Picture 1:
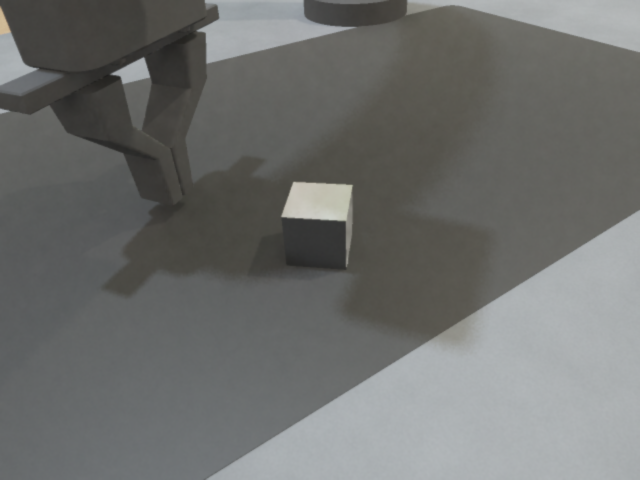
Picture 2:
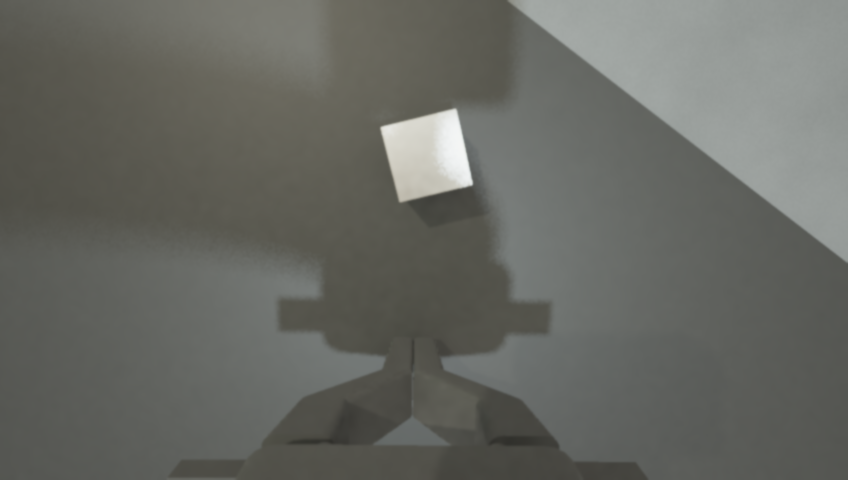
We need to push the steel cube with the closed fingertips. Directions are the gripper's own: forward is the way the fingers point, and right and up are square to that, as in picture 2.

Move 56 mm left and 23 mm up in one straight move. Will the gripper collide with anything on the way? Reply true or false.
false

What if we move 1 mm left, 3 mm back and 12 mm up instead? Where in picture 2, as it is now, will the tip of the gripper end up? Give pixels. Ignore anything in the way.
(411, 330)
